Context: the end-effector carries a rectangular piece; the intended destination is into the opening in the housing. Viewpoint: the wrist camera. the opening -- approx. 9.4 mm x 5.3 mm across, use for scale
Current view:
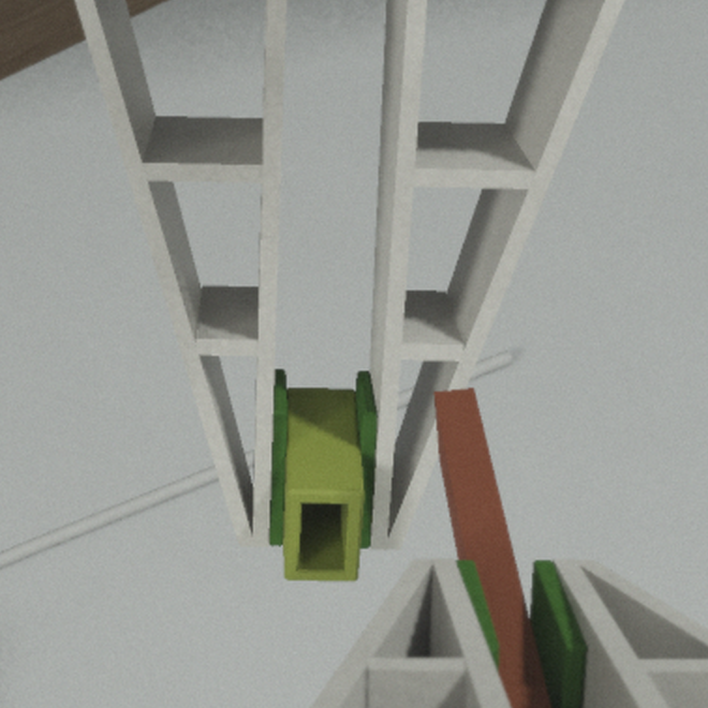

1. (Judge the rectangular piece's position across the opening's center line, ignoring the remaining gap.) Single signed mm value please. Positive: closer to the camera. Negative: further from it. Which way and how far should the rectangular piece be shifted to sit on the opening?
-17.1

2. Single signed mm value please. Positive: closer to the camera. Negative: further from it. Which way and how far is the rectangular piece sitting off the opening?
17.1

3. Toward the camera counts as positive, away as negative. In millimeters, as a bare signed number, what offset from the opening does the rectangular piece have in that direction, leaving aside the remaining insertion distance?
17.1

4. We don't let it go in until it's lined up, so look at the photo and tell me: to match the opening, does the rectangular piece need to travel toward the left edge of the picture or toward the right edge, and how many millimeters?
Toward the left edge, 15.6 mm

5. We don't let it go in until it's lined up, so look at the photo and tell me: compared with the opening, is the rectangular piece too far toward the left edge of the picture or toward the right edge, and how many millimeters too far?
Toward the right edge, 15.6 mm

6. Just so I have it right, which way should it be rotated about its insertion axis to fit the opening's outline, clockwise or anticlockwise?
Clockwise

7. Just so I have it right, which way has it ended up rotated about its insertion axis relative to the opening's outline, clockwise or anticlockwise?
Anticlockwise

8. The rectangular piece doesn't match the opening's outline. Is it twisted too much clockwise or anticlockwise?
anticlockwise

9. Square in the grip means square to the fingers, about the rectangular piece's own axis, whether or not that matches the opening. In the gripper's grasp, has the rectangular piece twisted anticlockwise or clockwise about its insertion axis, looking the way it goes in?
Anticlockwise

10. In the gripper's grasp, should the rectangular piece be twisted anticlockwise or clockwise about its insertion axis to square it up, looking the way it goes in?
Clockwise

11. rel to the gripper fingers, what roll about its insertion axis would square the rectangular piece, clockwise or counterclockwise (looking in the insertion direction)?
clockwise

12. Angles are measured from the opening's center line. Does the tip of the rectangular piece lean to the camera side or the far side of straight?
It leans to the far side, by 2°.

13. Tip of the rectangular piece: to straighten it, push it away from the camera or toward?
Toward

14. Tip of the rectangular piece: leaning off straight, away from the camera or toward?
Away
